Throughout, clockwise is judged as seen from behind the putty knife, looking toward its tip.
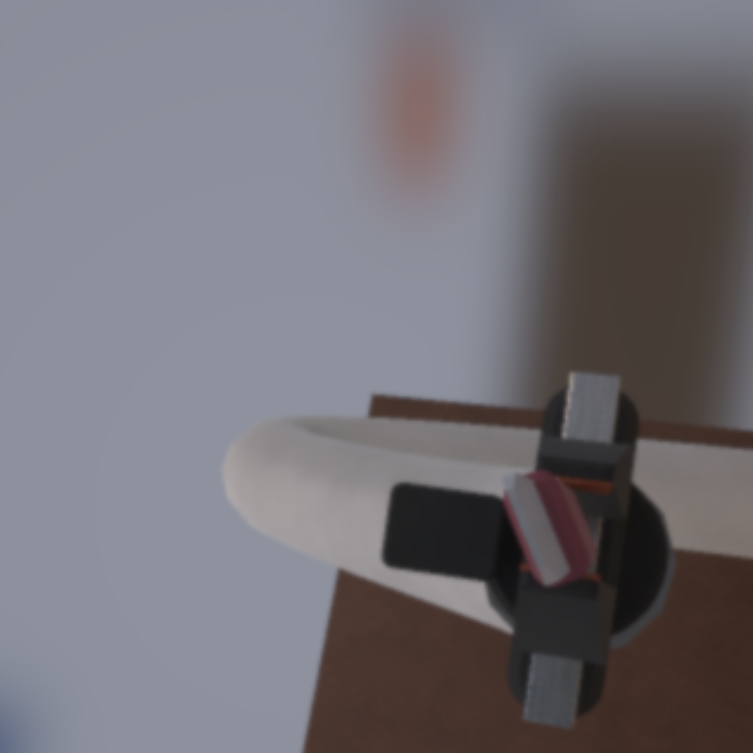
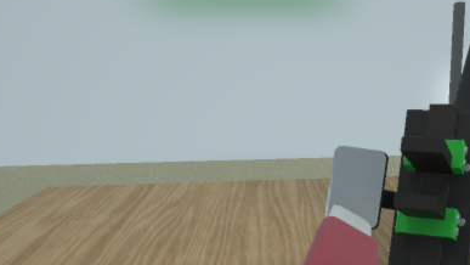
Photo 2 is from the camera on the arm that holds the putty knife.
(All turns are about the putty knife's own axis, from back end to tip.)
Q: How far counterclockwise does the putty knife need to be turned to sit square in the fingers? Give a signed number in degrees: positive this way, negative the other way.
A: 30

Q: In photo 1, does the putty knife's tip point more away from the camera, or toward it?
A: Toward

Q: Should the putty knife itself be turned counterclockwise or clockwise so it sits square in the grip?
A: Counterclockwise
